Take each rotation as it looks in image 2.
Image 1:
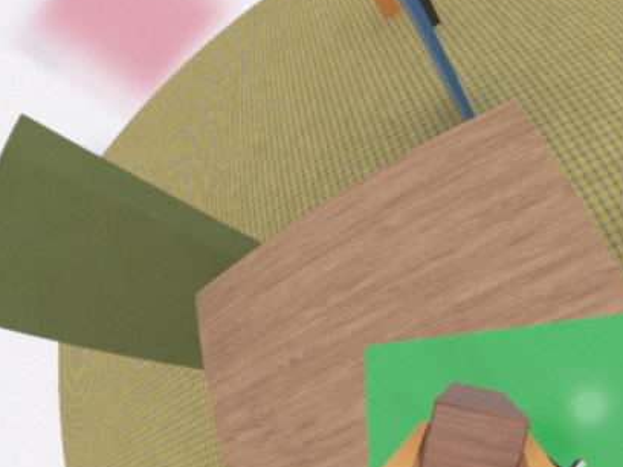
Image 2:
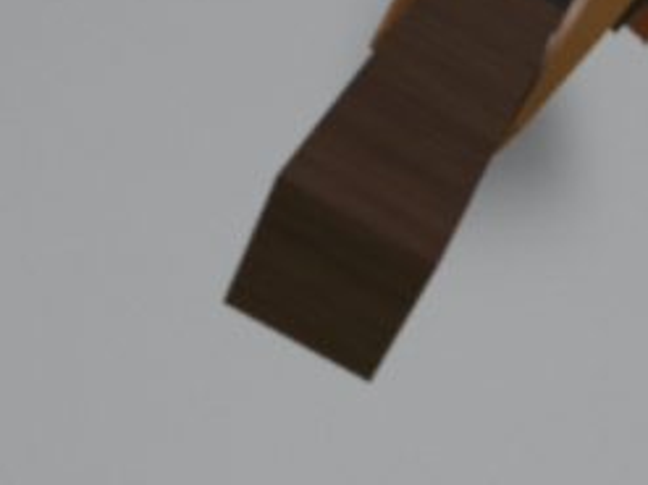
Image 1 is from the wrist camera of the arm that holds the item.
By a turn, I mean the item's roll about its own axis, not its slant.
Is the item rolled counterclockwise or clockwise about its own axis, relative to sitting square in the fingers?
Counterclockwise
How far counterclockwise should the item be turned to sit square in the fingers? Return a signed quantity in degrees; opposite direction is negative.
-11.7
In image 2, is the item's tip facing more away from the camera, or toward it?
Toward
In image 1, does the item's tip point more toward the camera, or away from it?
Away
